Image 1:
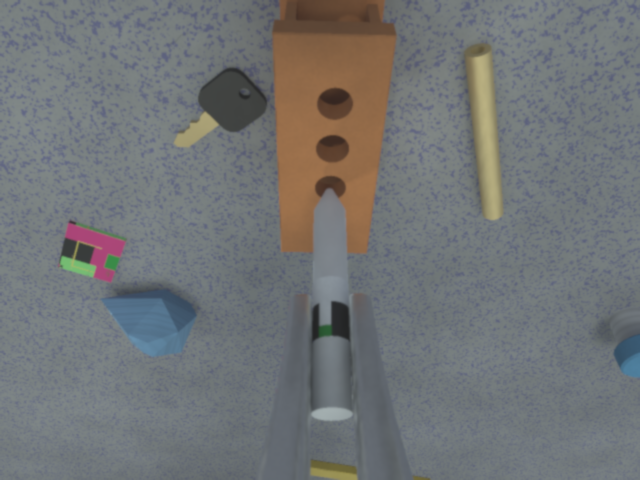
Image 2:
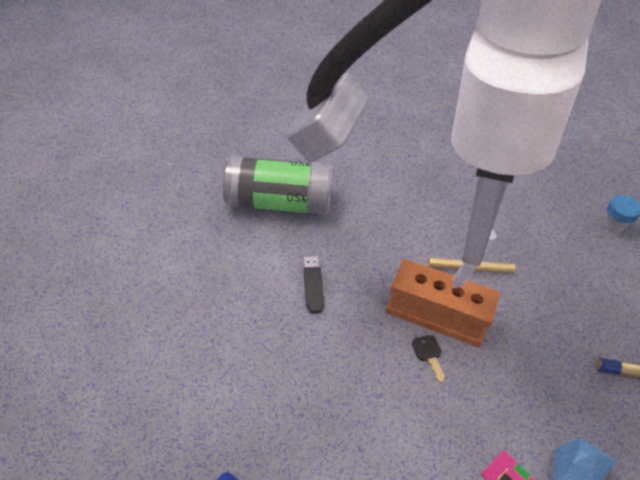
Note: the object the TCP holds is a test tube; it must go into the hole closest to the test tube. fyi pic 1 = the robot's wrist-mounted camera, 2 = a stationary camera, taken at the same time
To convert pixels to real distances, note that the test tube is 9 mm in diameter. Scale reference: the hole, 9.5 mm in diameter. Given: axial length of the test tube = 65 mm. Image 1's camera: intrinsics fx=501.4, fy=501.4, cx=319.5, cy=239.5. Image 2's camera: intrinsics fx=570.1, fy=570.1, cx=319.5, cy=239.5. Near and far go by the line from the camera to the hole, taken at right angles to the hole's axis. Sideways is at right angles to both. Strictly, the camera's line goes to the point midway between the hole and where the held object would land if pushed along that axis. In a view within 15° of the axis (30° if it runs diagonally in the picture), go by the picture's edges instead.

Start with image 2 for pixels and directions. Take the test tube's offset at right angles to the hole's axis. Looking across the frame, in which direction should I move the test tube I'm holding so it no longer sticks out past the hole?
To the right.
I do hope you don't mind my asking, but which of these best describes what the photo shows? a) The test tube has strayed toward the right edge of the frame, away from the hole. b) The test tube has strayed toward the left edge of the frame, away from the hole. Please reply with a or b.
b
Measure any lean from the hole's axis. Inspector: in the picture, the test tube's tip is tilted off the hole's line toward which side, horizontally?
Left
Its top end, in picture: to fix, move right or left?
left
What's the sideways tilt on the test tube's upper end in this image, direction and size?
Right, 8°
